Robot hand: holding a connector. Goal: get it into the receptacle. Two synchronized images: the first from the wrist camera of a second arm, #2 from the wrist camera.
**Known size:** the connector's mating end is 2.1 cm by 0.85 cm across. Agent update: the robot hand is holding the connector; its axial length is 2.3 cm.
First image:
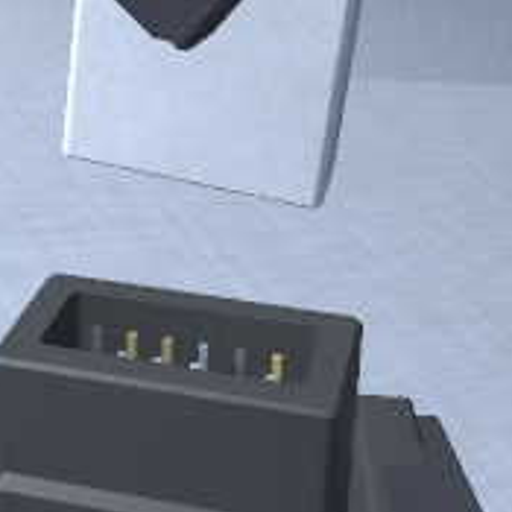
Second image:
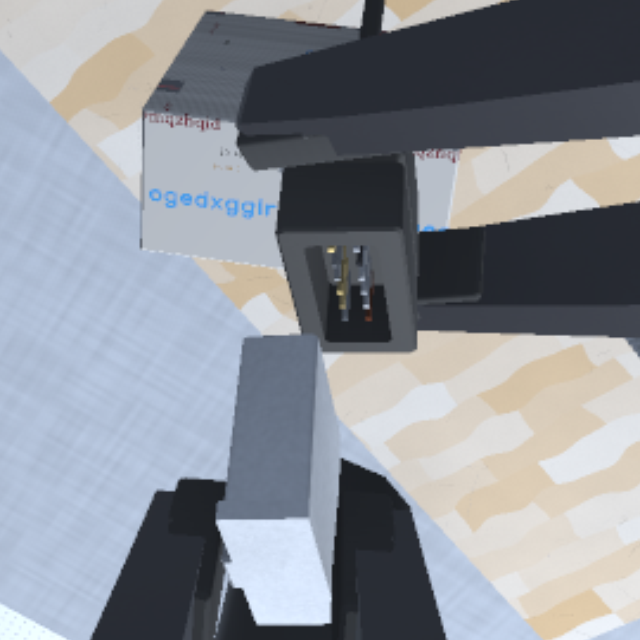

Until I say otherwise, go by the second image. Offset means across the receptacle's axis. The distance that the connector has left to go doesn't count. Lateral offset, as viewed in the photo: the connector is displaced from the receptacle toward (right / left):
Left
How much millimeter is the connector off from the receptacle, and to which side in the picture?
6 mm to the left
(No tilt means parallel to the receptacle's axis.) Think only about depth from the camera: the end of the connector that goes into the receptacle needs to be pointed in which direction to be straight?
Toward the camera
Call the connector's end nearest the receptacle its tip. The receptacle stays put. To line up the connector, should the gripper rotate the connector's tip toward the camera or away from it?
Rotate the tip 6° toward the camera.
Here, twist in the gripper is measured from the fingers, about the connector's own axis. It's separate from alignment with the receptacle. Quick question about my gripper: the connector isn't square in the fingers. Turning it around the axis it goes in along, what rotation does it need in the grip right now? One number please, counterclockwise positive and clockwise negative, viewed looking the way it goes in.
-11°
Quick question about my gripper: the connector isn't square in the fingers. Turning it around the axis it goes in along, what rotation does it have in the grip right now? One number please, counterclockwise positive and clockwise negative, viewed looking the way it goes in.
11°
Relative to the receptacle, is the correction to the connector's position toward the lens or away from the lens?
Toward the lens
